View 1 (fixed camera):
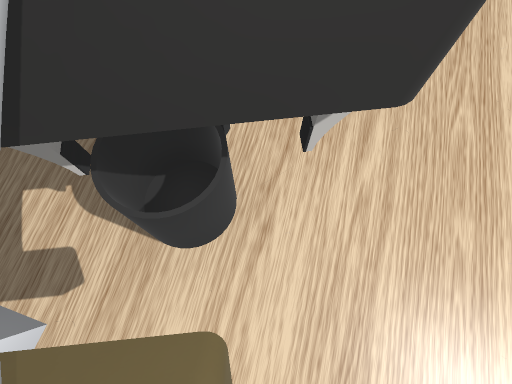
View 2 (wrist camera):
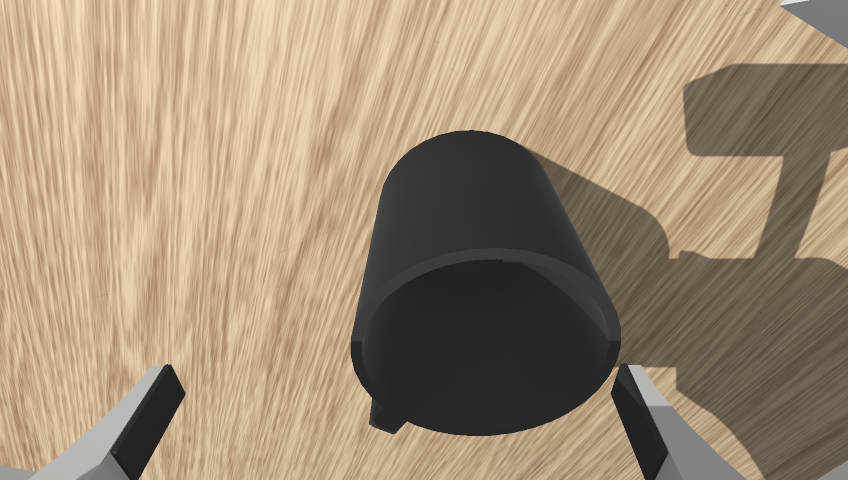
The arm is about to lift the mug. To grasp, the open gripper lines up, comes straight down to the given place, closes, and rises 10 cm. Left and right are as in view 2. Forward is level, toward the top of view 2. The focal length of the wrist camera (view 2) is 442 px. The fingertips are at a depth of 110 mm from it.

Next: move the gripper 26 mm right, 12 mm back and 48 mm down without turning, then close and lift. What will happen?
It's held firmly, and lifts cleanly.

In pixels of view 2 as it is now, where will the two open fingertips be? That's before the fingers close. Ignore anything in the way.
(325, 292) and (633, 290)

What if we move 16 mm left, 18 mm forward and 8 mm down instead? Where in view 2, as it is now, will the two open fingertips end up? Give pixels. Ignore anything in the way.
(109, 302) and (554, 300)

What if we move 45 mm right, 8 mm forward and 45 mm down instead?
(373, 252) and (710, 249)
